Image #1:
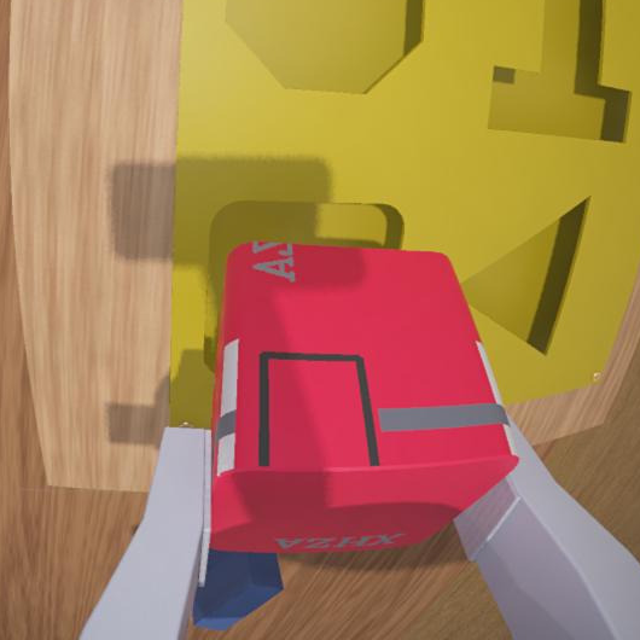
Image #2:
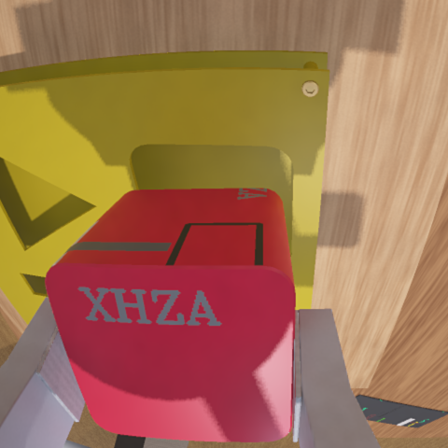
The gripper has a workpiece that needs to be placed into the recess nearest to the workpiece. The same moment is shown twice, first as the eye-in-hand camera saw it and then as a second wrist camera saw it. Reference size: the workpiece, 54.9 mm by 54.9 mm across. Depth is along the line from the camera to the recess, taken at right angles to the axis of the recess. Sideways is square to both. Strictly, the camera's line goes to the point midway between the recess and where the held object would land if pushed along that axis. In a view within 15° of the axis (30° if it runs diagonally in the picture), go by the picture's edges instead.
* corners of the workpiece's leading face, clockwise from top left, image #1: [228, 237], [458, 251], [392, 381], [214, 376]
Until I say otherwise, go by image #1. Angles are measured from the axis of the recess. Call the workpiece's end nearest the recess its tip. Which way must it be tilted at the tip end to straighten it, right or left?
left
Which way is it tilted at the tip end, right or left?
right
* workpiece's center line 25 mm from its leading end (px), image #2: [191, 305]
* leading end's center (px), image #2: [203, 265]
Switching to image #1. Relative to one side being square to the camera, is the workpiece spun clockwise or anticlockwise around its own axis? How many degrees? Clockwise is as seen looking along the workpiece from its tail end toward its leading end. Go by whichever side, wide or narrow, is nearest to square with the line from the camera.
16.7 degrees clockwise
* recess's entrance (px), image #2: [213, 212]
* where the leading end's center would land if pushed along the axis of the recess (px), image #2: [216, 219]
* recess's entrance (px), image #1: [304, 296]
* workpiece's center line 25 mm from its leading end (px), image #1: [335, 406]
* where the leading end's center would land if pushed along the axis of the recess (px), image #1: [304, 285]
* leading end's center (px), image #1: [325, 323]
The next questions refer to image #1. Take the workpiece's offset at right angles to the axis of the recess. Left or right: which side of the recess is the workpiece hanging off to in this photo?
right
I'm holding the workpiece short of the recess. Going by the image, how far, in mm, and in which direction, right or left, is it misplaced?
1.6 mm, right
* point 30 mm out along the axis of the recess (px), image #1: [332, 349]
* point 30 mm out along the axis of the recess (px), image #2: [196, 272]
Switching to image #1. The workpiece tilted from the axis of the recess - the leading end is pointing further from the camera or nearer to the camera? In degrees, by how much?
14.7 degrees nearer
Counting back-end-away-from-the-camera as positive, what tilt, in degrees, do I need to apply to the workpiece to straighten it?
-14.7 degrees
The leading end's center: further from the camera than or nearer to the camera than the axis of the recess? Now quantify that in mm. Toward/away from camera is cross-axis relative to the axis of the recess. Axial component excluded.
3.4 mm nearer
